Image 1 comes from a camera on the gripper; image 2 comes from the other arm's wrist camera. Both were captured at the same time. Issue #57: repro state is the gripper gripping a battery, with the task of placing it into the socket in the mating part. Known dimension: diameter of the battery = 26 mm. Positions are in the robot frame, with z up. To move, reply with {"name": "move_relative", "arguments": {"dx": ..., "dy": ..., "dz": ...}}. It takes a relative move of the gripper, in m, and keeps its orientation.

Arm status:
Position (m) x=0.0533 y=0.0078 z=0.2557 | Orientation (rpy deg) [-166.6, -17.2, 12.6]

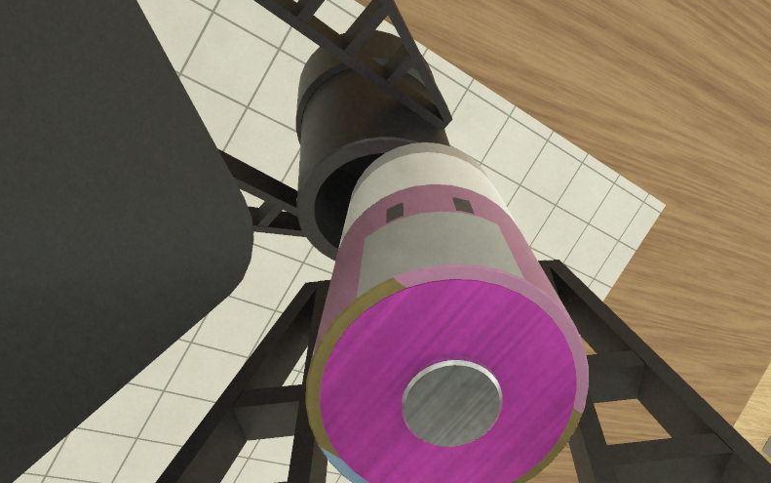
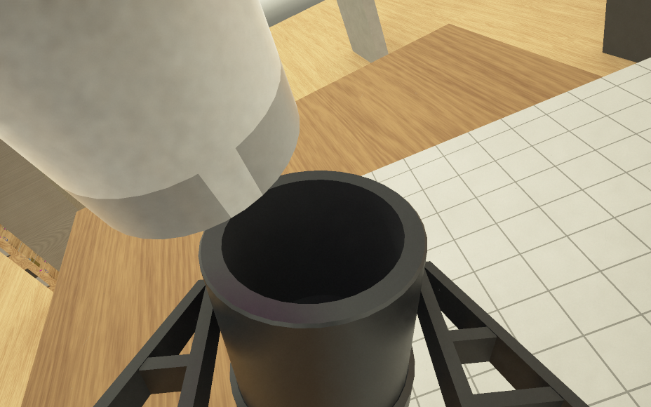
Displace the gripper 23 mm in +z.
{"name": "move_relative", "arguments": {"dx": 0.0000, "dy": 0.0000, "dz": 0.0230}}
